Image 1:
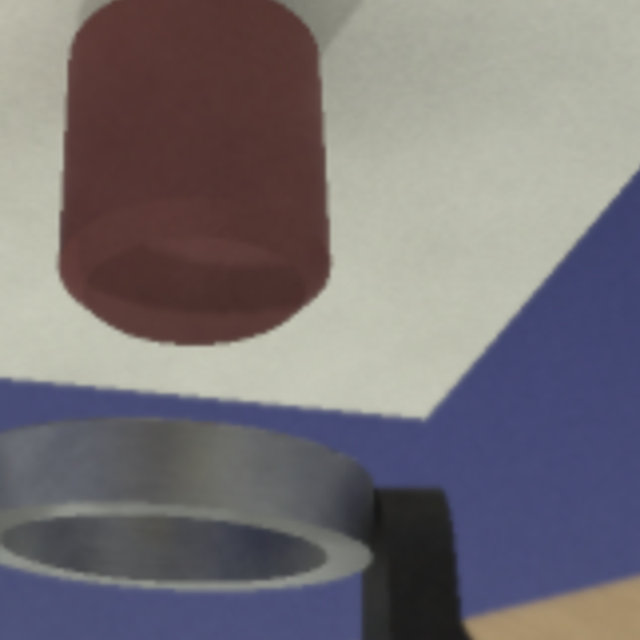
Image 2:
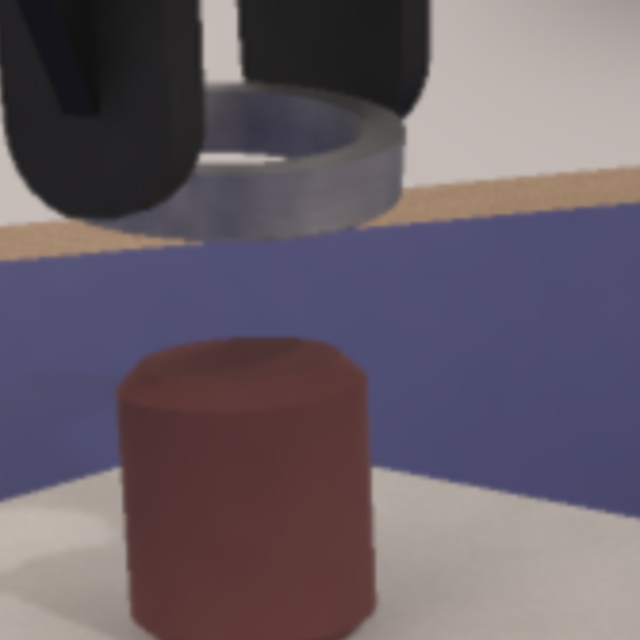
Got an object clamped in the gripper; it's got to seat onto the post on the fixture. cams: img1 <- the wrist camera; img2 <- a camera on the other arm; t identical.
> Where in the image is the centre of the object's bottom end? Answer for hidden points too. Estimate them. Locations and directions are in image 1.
(167, 475)

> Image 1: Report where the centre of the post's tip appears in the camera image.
(194, 294)

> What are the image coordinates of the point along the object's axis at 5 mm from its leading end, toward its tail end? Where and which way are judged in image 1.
(163, 545)

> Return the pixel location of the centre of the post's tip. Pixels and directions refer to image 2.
(238, 358)

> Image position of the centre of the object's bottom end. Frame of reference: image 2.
(216, 190)

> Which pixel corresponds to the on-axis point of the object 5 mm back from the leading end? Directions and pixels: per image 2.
(219, 130)

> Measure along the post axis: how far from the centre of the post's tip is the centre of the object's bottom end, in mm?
14.5 mm

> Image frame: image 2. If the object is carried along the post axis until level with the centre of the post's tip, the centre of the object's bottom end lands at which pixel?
(226, 363)

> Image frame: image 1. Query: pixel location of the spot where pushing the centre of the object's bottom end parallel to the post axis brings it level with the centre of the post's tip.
(168, 295)

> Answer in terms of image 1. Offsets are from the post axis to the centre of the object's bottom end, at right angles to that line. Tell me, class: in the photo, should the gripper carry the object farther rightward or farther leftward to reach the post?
It should carry it farther rightward.

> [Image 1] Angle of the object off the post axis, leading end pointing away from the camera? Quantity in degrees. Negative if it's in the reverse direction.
-8

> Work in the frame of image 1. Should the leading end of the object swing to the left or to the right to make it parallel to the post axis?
left

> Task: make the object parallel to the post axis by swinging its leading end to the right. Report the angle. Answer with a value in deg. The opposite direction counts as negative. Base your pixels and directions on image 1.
-3

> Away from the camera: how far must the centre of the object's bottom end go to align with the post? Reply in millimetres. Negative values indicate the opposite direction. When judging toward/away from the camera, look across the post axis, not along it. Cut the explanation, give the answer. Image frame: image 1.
-0.1

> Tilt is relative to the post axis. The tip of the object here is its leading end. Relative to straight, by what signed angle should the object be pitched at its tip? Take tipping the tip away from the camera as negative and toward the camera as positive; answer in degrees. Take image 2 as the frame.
+7°

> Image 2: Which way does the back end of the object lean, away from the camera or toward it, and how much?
Toward the camera, 7 degrees.
